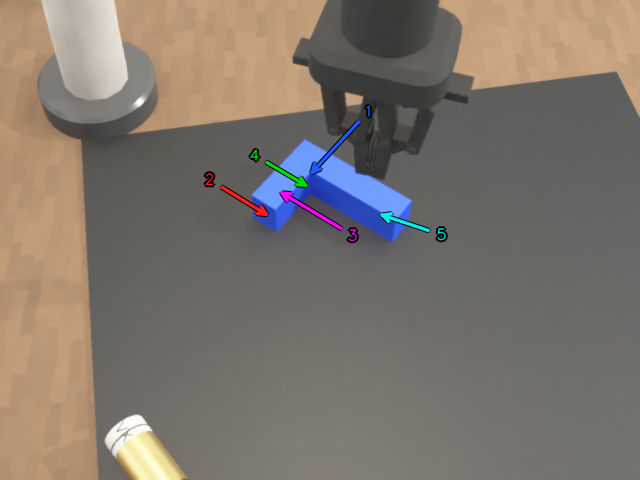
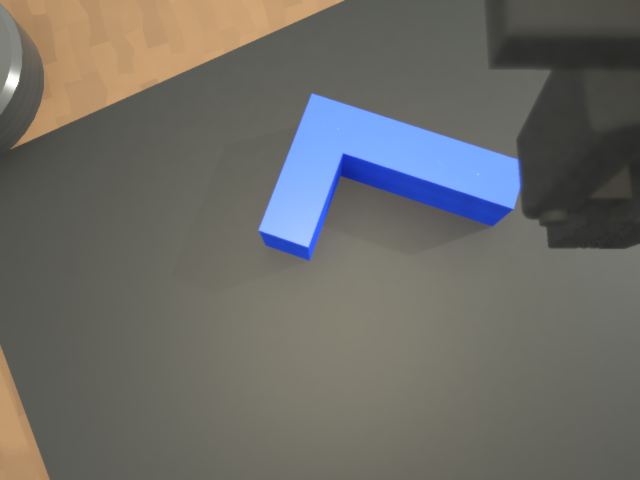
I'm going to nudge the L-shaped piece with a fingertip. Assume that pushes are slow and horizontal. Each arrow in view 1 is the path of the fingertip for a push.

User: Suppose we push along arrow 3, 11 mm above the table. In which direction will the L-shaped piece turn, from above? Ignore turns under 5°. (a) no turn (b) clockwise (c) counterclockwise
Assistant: b
